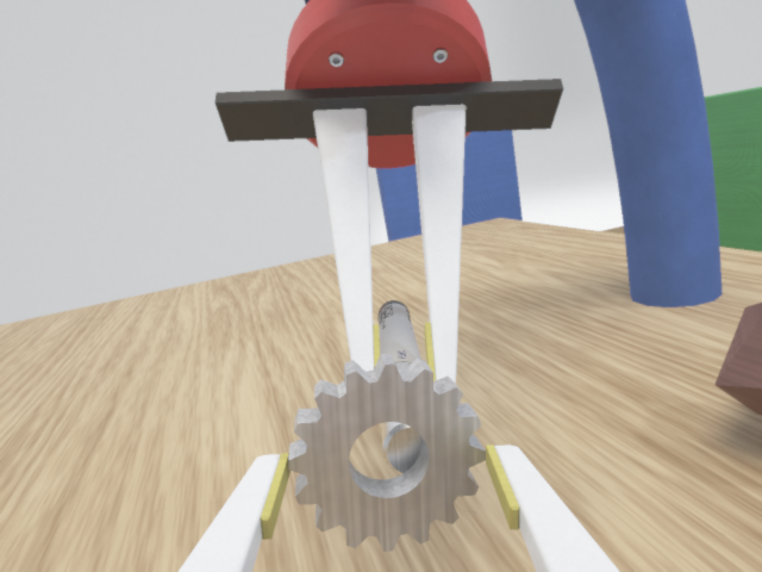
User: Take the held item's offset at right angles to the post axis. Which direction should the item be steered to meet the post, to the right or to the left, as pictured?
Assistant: It should be steered to the right.

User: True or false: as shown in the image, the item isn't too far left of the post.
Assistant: False

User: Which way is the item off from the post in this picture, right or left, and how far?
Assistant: Left, 6 mm

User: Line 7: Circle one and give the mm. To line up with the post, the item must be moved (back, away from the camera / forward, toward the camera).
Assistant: Back, away from the camera, 3 mm

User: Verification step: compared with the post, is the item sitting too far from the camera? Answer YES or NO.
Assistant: NO

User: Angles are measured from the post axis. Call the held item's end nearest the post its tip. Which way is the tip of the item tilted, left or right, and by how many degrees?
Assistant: Left, 7 degrees
